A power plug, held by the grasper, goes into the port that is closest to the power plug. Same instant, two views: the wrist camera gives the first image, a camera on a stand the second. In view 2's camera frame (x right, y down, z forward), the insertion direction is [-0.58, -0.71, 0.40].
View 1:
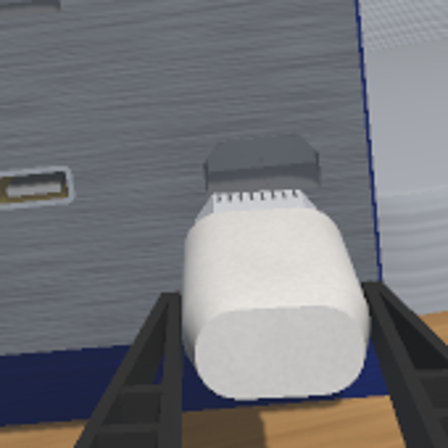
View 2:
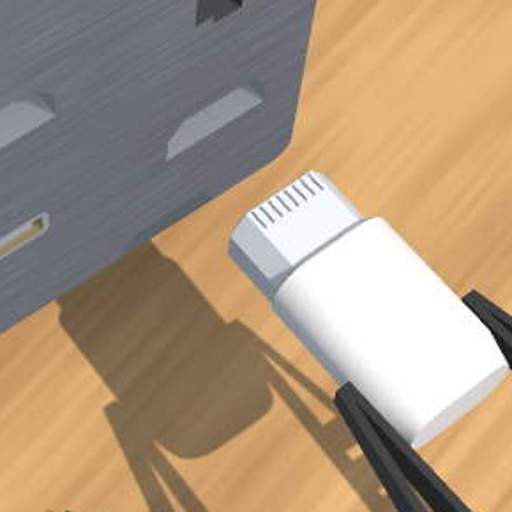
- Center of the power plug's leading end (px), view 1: (257, 220)
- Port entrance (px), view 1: (261, 165)
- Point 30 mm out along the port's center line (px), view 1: (267, 239)
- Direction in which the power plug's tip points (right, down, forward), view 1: [0.02, -0.19, 0.98]
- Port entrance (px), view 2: (217, 115)
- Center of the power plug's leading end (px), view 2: (275, 206)
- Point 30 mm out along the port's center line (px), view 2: (331, 253)
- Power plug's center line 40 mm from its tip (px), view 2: (446, 392)
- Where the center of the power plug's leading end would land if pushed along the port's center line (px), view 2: (210, 126)
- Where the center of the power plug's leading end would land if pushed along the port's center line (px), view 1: (254, 178)
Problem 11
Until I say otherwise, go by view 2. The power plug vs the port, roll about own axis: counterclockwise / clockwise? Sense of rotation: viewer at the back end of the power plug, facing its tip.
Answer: Clockwise
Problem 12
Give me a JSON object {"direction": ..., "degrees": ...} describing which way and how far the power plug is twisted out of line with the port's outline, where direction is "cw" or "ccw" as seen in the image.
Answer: {"direction": "cw", "degrees": 3}
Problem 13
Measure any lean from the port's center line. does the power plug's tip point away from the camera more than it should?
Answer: yes
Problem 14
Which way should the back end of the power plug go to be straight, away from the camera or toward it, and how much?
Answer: Away from the camera, 2 degrees.
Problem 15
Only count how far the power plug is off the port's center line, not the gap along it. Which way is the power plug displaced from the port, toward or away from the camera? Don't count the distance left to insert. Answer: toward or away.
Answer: away
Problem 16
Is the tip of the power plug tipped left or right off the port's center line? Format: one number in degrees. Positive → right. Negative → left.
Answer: -3
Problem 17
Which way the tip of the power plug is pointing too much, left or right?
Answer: It points too much to the left.
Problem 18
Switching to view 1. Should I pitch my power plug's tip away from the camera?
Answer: No.
